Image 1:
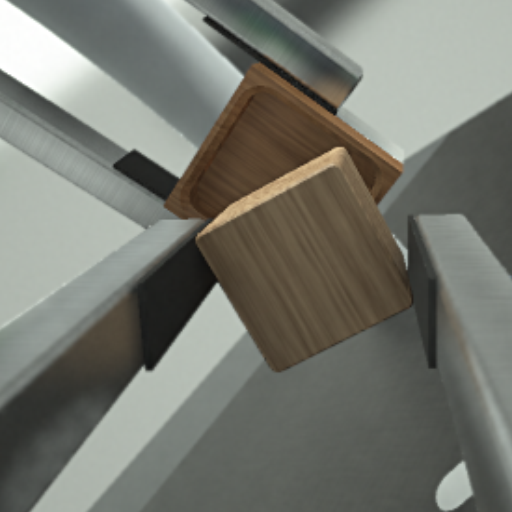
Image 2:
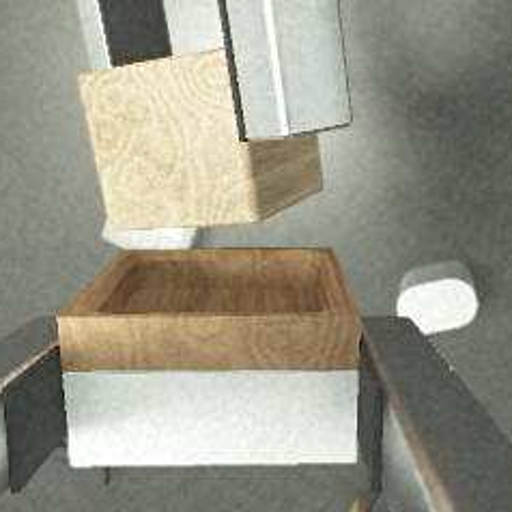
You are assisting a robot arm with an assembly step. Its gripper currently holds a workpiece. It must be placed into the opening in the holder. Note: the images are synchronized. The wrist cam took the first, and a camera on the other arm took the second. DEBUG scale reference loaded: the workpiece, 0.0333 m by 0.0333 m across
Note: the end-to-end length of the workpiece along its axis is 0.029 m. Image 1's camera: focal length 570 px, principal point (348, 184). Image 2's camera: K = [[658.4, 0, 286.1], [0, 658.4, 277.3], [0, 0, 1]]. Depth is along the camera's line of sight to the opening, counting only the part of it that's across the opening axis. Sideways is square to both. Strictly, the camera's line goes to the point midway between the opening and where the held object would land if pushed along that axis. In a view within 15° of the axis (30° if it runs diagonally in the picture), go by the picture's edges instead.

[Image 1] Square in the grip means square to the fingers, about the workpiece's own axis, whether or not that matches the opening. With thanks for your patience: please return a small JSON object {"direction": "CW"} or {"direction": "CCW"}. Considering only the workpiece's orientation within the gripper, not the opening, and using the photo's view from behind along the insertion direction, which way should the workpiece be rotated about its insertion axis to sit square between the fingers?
{"direction": "CW"}

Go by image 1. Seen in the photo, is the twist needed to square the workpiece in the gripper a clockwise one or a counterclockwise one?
It's a clockwise twist.

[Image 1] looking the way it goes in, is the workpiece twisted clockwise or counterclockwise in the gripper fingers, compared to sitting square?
counterclockwise

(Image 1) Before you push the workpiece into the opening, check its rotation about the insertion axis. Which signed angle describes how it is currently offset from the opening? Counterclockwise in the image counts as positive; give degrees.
-26.0°

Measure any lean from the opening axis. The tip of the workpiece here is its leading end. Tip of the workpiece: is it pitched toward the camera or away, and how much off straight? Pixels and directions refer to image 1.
Away, 8.1°

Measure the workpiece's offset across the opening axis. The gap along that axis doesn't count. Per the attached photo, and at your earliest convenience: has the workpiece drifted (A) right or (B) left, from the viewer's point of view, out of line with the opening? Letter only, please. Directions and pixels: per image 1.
A

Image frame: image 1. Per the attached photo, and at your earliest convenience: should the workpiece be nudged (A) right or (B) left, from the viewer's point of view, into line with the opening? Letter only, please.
B

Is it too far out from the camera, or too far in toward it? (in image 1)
Too far out from the camera, 1 mm.

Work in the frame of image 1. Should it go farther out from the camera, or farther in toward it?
Farther in toward the camera, 1 mm.

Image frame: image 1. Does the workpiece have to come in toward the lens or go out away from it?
in
